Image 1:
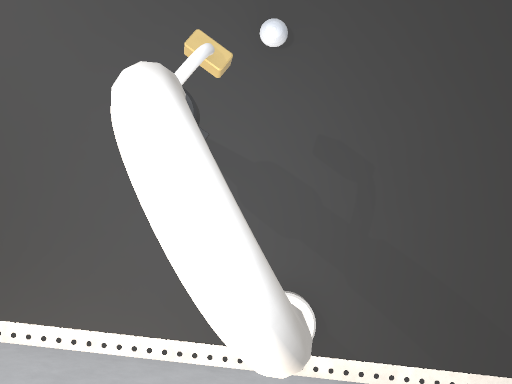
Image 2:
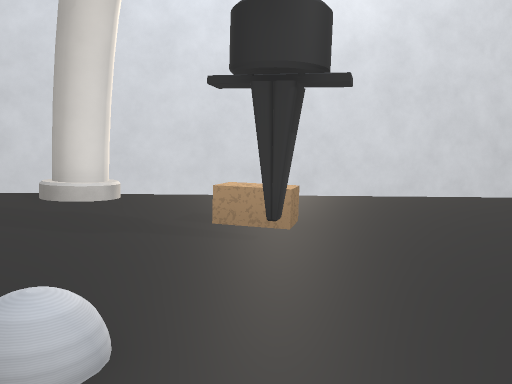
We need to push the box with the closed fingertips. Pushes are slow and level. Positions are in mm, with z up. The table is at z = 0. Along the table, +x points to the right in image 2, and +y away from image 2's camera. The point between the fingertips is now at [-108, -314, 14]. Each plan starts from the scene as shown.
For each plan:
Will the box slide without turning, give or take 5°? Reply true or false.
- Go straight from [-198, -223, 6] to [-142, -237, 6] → true
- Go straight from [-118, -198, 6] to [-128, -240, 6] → false
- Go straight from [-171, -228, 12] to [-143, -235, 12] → true
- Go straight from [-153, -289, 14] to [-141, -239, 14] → false
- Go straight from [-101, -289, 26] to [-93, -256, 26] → false
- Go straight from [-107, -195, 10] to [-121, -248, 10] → true
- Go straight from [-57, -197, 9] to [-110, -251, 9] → false
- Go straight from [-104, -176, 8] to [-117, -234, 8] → true
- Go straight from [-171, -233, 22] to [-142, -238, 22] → true
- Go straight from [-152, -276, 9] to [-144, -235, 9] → false
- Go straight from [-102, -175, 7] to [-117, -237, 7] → true
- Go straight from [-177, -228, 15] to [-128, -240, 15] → true
